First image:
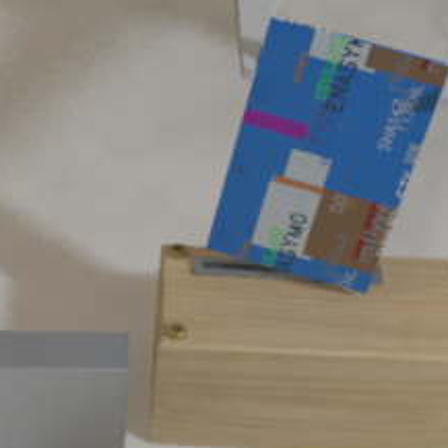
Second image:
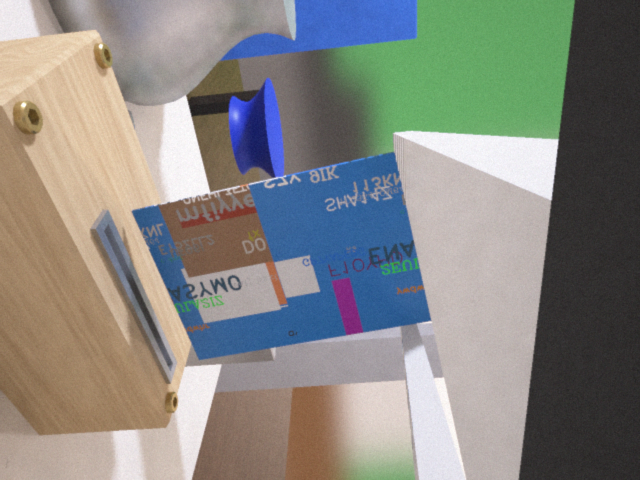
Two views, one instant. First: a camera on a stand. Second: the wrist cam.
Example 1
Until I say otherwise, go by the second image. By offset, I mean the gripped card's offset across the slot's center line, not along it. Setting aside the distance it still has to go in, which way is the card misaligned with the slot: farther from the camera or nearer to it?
Farther

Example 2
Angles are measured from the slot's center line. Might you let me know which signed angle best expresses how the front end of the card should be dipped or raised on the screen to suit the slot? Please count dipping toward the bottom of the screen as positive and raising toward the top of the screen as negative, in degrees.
-6°

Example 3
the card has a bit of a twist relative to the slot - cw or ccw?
cw

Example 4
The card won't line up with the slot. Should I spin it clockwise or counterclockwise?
Spin it 11° counterclockwise.

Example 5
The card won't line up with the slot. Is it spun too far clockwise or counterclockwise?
It's spun 11° too far clockwise.

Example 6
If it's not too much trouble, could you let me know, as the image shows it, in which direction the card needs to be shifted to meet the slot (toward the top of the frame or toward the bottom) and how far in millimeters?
Toward the bottom of the frame, 3.9 mm

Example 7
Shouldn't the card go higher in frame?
No

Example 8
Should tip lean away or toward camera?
toward
